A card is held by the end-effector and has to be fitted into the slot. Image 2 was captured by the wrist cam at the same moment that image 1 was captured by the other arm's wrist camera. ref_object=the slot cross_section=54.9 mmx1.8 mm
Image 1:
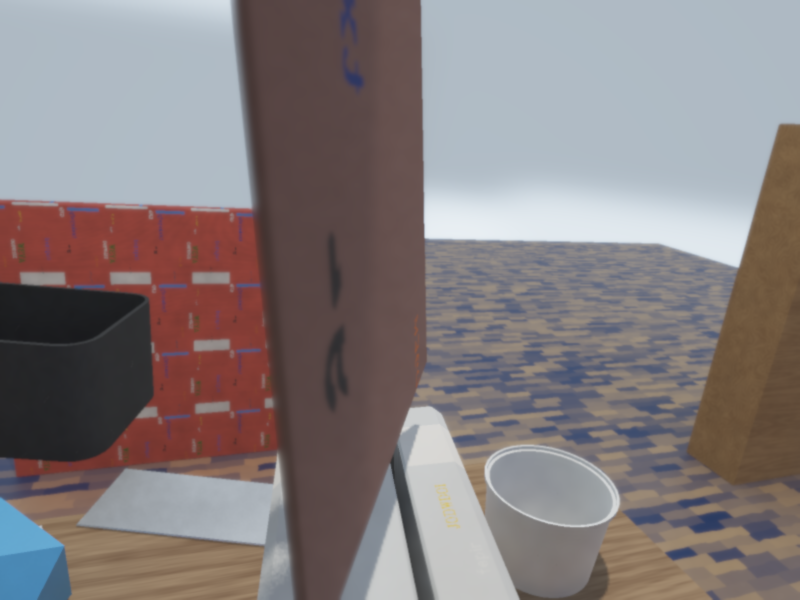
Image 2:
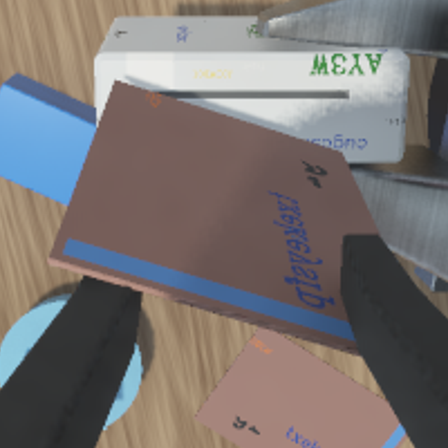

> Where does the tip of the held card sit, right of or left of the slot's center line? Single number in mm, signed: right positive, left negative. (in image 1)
-2
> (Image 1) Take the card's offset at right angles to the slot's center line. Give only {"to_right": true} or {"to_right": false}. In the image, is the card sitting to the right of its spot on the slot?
{"to_right": false}
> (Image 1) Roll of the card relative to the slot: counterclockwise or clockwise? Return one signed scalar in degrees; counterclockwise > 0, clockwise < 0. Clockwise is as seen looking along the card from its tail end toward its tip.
-18
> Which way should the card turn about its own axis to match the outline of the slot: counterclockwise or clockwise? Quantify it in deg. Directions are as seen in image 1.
Counterclockwise, 18 degrees
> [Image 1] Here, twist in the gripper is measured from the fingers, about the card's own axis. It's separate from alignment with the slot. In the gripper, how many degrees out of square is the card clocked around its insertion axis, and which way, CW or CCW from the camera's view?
18° CW
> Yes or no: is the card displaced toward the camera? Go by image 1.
No
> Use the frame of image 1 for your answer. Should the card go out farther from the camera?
No
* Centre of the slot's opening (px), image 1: [412, 533]
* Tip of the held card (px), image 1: [389, 455]
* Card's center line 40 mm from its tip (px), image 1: [374, 81]
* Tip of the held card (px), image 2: [229, 117]
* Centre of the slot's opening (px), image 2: [231, 95]
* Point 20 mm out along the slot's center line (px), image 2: [235, 121]
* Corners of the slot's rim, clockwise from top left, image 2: [117, 91], [345, 91], [345, 98], [118, 98]
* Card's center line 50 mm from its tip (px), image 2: [238, 207]
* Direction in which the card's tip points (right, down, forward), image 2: [0.00, -0.27, 0.96]
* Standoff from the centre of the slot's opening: 10 mm
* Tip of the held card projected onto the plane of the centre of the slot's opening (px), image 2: [227, 104]
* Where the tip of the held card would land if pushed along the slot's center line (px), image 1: [392, 530]
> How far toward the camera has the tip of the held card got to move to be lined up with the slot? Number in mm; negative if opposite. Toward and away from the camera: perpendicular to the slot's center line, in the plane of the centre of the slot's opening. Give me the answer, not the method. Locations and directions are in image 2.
2
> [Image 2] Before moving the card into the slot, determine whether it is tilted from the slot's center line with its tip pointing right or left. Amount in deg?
0 degrees
